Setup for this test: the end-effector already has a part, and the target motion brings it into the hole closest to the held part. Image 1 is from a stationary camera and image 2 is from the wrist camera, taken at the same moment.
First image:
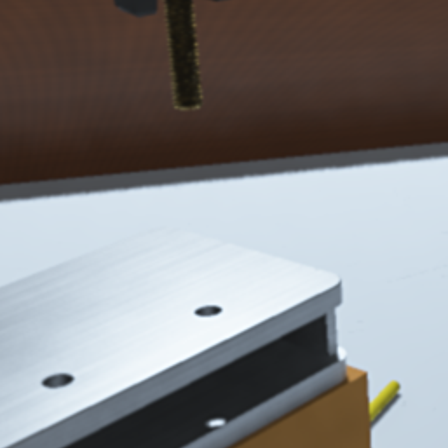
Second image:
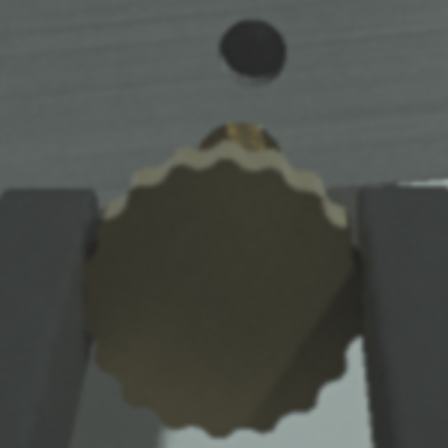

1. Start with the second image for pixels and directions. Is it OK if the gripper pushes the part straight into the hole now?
Yes. It's lined up and straight, so slide it straight in.
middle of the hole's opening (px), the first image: (208, 311)
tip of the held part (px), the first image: (188, 105)
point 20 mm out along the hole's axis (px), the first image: (199, 221)
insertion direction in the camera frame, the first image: [0.05, 0.94, 0.33]
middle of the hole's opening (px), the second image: (252, 53)
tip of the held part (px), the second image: (239, 164)
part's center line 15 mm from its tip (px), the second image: (231, 223)
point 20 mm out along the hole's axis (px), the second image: (247, 95)
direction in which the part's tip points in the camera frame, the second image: [0.03, -0.10, 0.99]
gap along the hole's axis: 44.3 mm
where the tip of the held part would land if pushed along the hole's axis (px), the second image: (251, 53)
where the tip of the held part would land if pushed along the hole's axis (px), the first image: (208, 311)
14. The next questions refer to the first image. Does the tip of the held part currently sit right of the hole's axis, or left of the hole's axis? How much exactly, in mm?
0.1 mm left
